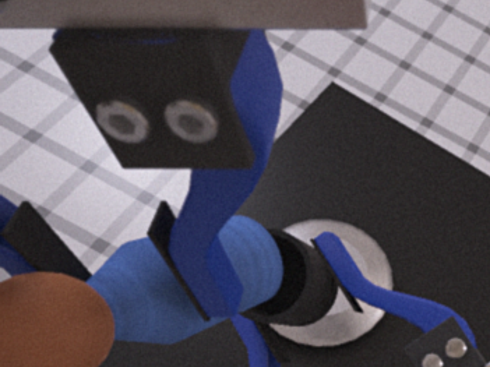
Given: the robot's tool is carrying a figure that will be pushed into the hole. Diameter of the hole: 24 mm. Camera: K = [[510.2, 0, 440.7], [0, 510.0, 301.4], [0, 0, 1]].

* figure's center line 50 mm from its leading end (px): [51, 328]
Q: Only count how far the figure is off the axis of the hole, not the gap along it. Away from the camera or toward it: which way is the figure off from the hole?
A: away
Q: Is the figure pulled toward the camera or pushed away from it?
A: pushed
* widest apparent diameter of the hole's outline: 83 px
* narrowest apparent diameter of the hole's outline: 78 px
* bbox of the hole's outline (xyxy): [227, 234, 306, 316]
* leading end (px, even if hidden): [247, 259]
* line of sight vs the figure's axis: 46 degrees
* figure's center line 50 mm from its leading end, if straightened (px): [105, 206]
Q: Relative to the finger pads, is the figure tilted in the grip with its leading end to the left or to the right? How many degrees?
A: right, 24 degrees
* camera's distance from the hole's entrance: 15.6 cm
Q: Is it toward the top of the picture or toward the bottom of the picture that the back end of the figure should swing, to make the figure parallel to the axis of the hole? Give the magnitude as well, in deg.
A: up, 29 degrees
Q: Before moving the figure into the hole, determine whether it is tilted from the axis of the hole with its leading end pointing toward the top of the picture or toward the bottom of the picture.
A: up
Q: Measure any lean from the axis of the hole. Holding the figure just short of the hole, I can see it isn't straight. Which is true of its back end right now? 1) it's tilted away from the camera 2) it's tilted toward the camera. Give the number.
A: 1
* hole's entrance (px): [266, 275]
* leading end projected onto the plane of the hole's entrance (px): [266, 266]
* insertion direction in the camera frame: [0.11, 0.10, 0.99]
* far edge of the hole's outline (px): [229, 262]
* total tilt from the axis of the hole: 30 degrees
